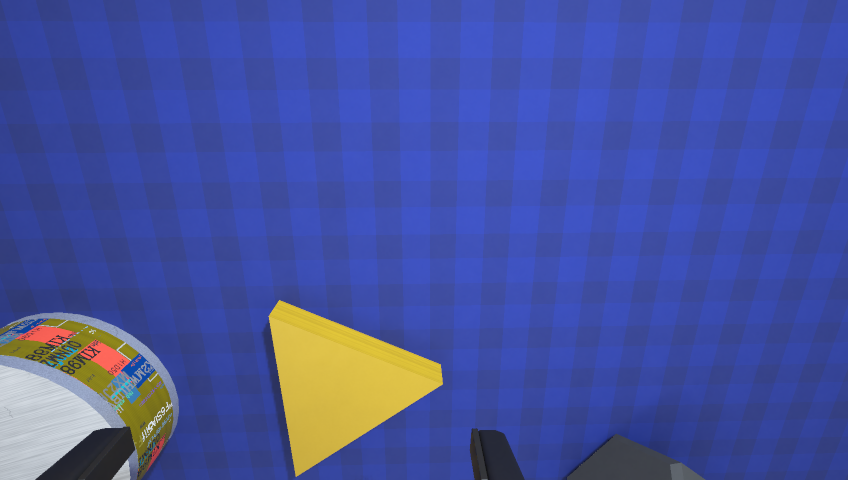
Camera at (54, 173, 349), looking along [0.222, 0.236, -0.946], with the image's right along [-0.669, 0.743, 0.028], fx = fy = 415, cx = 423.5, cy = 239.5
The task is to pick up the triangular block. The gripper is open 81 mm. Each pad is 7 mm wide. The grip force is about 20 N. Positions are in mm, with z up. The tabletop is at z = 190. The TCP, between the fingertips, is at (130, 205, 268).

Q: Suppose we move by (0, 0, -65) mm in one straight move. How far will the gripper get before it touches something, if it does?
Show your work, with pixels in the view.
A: Path of the gripper's tip: (304, 438) to (345, 309)
Height above the table: 78 mm to 13 mm
Nothing is in the way.
Answer: All the way

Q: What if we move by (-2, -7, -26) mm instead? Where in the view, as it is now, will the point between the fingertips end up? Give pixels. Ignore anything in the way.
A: (310, 356)

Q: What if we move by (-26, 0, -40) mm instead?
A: (383, 292)

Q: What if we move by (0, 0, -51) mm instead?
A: (339, 328)

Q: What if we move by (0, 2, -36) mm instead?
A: (337, 356)
